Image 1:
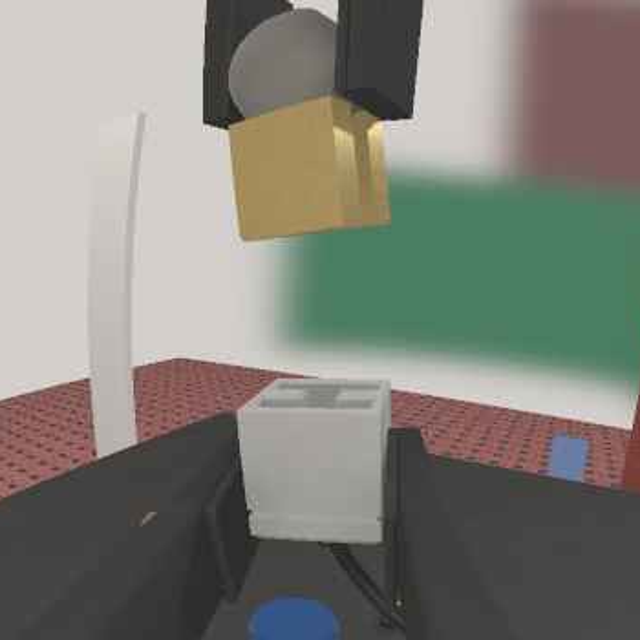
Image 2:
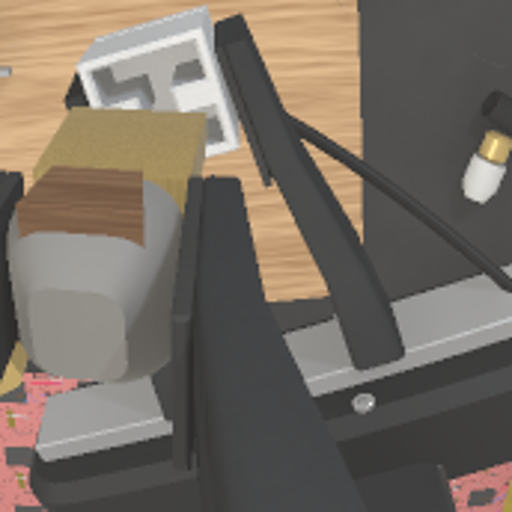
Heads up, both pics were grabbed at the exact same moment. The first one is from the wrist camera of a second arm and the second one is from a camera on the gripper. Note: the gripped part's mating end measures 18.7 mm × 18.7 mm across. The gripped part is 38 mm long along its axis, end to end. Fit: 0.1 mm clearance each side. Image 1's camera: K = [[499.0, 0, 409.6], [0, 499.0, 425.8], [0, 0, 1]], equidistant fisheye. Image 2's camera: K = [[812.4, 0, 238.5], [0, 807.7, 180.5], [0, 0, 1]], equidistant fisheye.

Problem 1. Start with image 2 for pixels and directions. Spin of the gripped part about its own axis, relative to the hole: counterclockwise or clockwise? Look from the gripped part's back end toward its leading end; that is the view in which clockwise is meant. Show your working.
Across its leading end, its midline runs from (81, 163) to (203, 170)
Matched to the hole, that would run from (85, 179) to (200, 152)
So it's rolled about 18° clockwise
Answer: Clockwise
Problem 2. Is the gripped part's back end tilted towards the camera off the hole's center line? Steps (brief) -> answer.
Leading end at (141, 166)
30 mm back along its center line: (94, 290)
If it were straight, that would be at (112, 268)
The difference has a component of 28.0 px away from the camera
At about 7.68 px/mm, that's 28.0 / 7.68 = 3.6 mm
Its back end leans asin(3.6 / 30) = 7° that way, so its leading end points towards the camera
Answer: No
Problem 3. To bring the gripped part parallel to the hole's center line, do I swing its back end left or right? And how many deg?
Right, 2°
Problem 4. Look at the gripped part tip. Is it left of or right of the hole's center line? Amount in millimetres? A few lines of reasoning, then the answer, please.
Leading end at (141, 166), hole at (158, 107)
Gap along the axis ≈ 27.8 mm
Pushed straight in, it lands at (158, 107)
Its miss has a component of 0.3 px right
Scale that way ≈ 5.71 px/mm
Offset = 0.3 / 5.71 = 0.1 mm
Answer: Right, 0.1 mm
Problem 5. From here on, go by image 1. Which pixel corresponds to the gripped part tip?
(318, 231)
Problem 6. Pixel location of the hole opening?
(320, 392)
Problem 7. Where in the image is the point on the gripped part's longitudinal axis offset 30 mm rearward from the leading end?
(302, 65)
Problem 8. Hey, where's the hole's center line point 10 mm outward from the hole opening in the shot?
(319, 335)
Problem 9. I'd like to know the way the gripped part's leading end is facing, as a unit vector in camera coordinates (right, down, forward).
[0.09, 0.92, 0.37]
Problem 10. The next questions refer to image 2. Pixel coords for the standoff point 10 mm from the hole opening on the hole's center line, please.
(152, 126)
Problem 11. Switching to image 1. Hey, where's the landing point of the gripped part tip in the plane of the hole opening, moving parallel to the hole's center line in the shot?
(321, 392)
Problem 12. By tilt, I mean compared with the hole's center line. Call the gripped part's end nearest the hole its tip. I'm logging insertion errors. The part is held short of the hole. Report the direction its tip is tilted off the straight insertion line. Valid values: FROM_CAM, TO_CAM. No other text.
FROM_CAM
